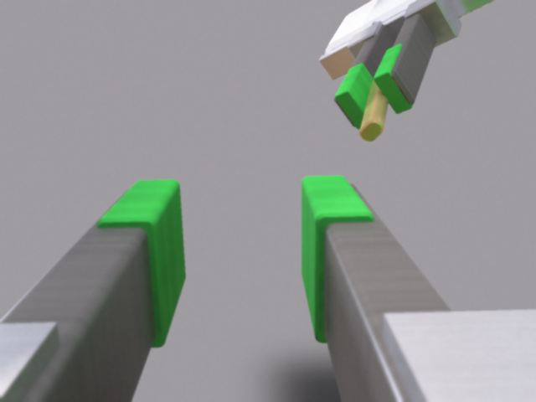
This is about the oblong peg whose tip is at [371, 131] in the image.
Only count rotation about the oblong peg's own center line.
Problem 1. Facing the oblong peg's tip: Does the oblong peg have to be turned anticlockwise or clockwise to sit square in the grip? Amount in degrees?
clockwise, 21°
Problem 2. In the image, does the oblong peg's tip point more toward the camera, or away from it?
toward
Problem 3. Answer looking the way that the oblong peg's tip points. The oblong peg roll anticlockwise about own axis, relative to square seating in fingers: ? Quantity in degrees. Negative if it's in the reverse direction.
-21
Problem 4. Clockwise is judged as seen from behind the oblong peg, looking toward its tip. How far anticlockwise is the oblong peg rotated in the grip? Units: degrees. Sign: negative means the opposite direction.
-21
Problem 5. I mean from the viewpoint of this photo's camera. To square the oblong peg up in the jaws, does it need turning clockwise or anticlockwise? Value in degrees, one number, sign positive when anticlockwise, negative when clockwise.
-21
